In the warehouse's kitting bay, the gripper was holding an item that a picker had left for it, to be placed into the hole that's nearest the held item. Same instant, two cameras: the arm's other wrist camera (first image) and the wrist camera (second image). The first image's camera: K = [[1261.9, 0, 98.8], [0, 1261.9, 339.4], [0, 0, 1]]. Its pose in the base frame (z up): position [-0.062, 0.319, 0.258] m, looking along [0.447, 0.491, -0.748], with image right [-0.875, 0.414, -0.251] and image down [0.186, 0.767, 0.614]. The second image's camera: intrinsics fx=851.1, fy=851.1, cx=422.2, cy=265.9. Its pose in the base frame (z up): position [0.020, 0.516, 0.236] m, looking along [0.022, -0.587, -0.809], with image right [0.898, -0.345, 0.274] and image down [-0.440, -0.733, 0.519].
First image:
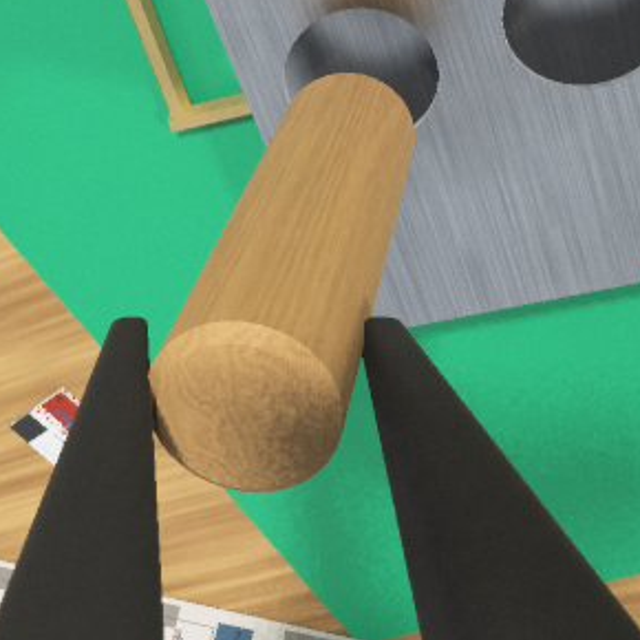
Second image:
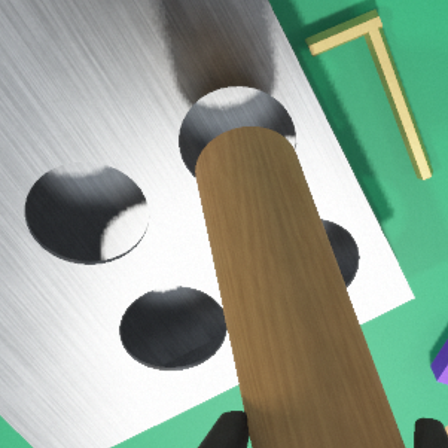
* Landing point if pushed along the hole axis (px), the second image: [239, 136]
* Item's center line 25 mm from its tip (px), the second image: [264, 228]
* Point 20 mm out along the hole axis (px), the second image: [246, 174]
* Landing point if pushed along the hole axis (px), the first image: [357, 87]
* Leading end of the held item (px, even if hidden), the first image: [348, 133]
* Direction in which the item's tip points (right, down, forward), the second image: [-0.31, -0.64, 0.70]
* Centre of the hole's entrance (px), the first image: [359, 80]
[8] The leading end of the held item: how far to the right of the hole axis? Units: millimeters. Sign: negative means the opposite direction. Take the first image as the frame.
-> -0.1
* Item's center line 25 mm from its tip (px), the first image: [329, 183]
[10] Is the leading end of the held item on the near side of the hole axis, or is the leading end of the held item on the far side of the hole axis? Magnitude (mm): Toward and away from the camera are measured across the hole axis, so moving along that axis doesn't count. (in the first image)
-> 1.8 mm to the far side
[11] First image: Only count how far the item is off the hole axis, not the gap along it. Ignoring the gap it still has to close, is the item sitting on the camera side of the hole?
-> No
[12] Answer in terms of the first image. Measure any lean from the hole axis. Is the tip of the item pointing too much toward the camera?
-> No
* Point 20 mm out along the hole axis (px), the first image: [349, 129]
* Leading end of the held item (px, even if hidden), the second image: [246, 166]
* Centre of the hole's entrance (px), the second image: [238, 142]
